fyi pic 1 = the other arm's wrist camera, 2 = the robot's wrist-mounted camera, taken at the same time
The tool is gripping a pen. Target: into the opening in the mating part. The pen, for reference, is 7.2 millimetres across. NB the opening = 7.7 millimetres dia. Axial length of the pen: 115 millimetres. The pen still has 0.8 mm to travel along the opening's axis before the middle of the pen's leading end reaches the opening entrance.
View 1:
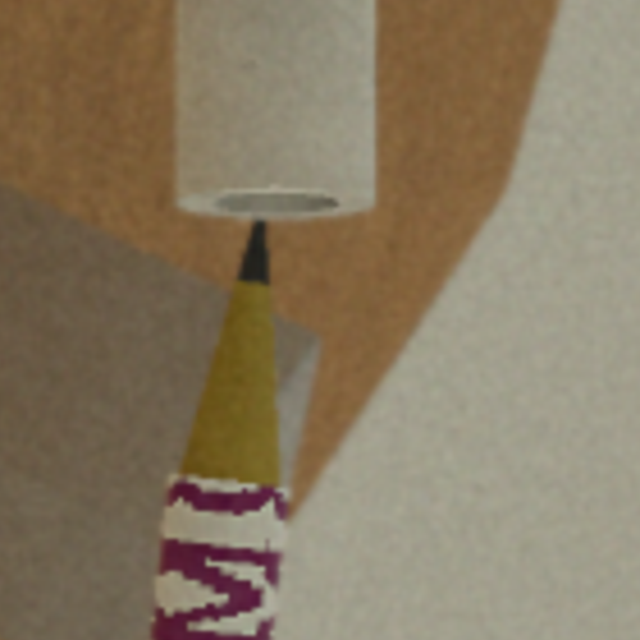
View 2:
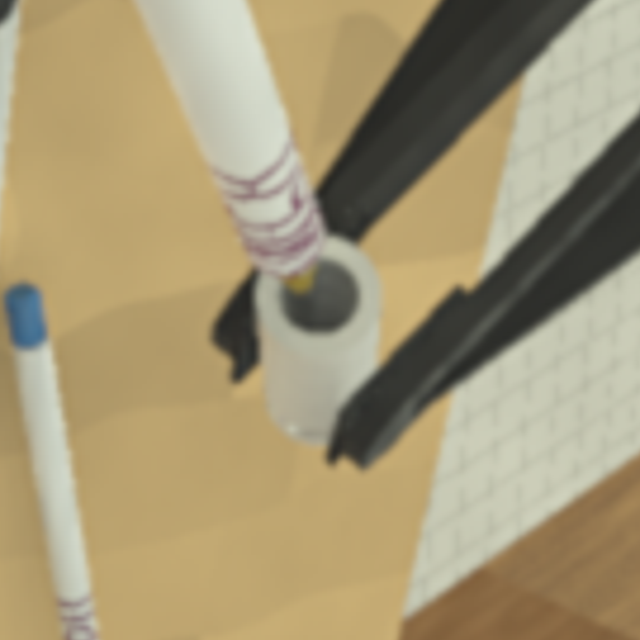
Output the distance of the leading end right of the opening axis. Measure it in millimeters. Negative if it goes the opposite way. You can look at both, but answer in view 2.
-1.2

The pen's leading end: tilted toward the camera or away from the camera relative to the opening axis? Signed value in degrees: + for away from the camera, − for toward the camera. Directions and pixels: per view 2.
-3

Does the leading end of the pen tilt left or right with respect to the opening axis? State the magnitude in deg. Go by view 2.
Right, 7 degrees

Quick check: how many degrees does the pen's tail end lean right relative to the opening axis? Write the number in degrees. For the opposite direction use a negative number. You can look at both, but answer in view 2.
-7
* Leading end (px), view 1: (260, 218)
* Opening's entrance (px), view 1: (275, 203)
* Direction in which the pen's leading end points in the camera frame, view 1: [0.12, -0.99, 0.05]
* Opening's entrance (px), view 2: (319, 295)
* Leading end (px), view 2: (306, 294)
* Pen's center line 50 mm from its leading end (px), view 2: (224, 85)
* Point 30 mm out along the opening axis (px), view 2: (319, 196)
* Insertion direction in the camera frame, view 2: [0.08, 0.27, 0.96]
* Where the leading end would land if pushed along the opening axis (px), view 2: (306, 296)
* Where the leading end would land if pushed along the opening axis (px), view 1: (260, 206)
